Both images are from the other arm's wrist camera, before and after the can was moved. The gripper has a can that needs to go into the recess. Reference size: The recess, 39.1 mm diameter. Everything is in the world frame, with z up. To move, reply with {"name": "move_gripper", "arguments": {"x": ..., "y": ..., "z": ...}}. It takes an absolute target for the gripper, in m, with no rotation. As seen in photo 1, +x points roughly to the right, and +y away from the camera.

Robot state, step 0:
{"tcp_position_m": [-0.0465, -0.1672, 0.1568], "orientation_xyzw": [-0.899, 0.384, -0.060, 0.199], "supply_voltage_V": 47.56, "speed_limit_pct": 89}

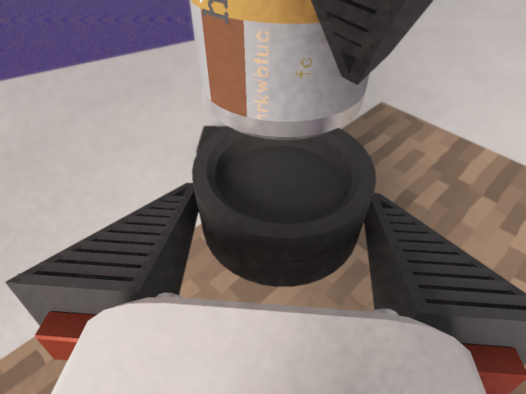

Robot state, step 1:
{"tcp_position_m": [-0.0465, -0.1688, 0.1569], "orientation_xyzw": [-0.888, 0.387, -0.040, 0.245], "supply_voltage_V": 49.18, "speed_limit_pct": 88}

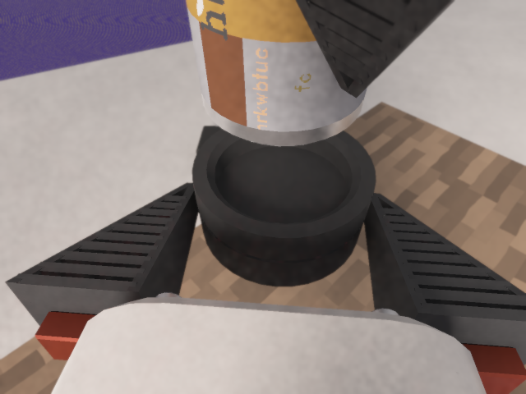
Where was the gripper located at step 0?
[-0.0465, -0.1672, 0.1568]
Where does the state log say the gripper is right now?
[-0.0465, -0.1688, 0.1569]
